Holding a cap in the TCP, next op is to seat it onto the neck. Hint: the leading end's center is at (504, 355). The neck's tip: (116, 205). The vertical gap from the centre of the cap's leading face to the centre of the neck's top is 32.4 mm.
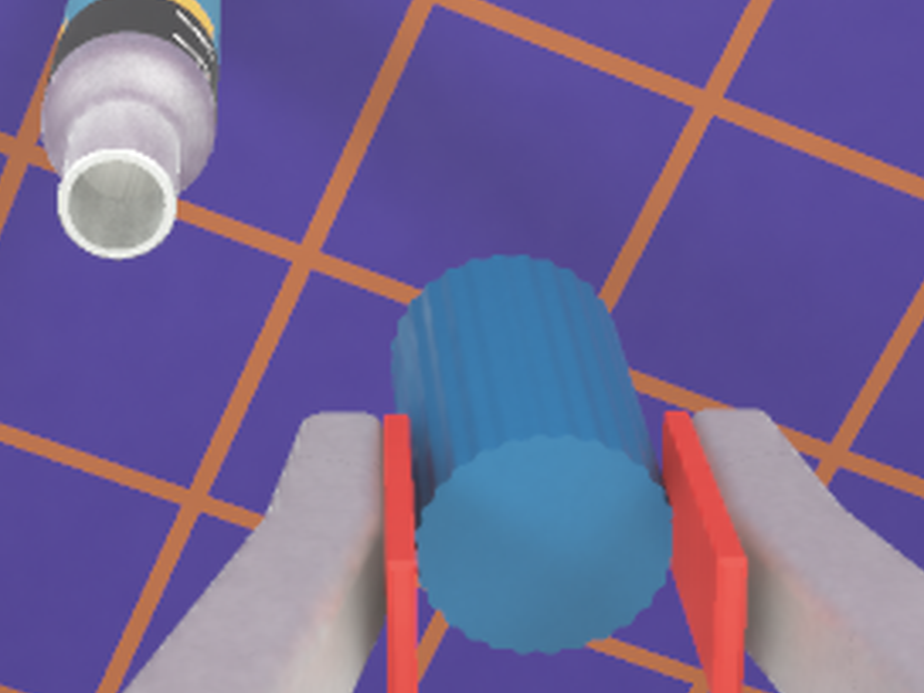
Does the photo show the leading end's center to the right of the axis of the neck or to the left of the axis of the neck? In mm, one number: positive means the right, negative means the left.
32.8

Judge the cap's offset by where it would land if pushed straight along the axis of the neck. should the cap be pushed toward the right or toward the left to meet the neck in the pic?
toward the left

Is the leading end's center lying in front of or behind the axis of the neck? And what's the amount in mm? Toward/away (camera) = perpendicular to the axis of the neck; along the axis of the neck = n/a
1.5 mm behind

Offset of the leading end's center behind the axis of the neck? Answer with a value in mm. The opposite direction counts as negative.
1.5

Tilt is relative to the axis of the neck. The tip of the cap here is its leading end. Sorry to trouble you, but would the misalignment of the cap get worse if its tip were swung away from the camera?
No

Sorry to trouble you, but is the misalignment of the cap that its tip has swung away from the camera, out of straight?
No
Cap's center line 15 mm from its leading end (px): (525, 456)
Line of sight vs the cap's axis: 31°
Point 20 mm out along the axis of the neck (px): (103, 295)
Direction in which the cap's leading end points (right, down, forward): [-0.03, -0.43, 0.90]
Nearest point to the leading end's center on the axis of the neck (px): (94, 360)
